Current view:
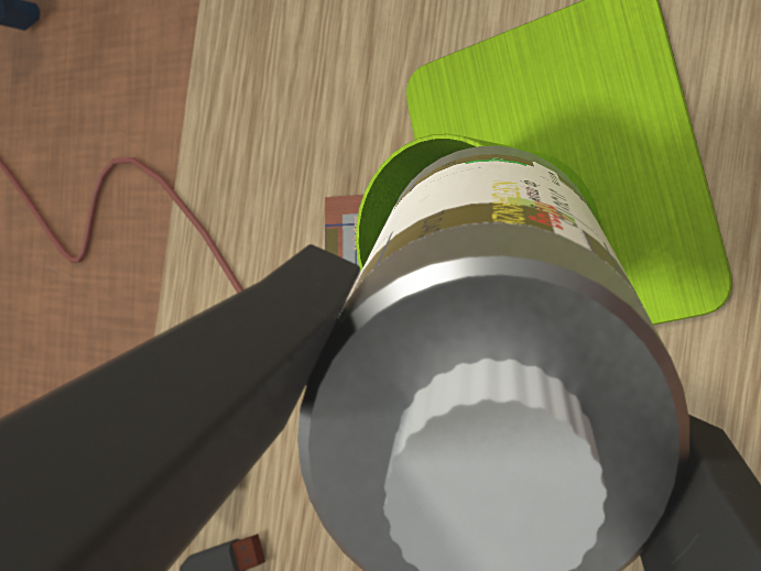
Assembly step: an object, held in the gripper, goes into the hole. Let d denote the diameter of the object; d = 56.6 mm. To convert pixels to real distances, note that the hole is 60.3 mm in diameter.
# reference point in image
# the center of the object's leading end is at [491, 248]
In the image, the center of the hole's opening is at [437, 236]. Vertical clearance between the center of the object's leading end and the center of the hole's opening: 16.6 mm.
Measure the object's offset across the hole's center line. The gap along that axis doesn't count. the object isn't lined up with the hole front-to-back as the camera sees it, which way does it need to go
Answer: back, away from the camera

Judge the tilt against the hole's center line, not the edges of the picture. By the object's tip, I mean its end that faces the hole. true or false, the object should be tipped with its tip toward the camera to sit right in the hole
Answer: true

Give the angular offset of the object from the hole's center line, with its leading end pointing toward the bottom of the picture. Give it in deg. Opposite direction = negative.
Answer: -16
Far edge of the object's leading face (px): [395, 264]
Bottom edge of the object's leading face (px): [493, 340]
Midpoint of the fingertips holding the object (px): [496, 389]
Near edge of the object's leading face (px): [588, 232]
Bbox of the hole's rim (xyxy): [359, 139, 525, 337]
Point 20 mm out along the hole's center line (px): [399, 237]
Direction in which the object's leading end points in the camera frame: [-0.01, -0.19, 0.98]
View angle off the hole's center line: 33°
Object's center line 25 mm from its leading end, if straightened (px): [441, 250]
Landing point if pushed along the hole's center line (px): [519, 247]
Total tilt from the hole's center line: 32°
